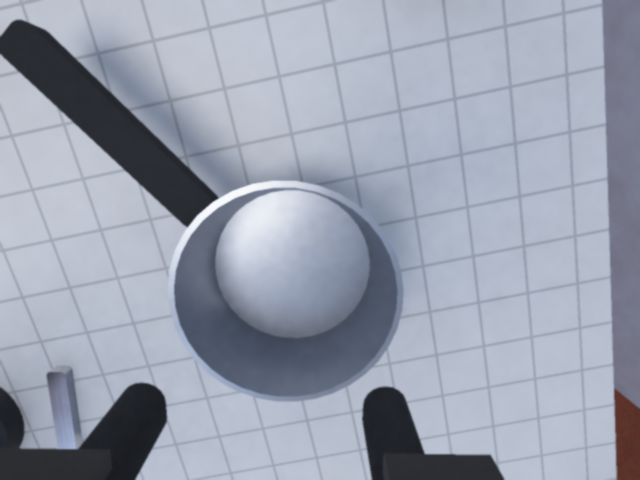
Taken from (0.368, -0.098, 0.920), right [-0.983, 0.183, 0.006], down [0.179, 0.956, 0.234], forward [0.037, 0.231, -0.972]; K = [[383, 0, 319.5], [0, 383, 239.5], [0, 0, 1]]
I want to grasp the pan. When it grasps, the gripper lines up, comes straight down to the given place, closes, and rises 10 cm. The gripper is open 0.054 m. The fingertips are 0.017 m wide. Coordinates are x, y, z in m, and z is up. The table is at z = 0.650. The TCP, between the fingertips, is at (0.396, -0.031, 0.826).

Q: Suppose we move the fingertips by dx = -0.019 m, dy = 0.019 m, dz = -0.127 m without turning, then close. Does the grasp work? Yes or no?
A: No

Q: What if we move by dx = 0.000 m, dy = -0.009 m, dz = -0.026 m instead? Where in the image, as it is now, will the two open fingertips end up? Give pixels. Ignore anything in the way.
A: (190, 332) and (348, 334)

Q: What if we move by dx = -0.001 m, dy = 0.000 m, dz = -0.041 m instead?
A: (210, 335) and (351, 338)

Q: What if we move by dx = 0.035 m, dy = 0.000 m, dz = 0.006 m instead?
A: (34, 440) and (235, 443)
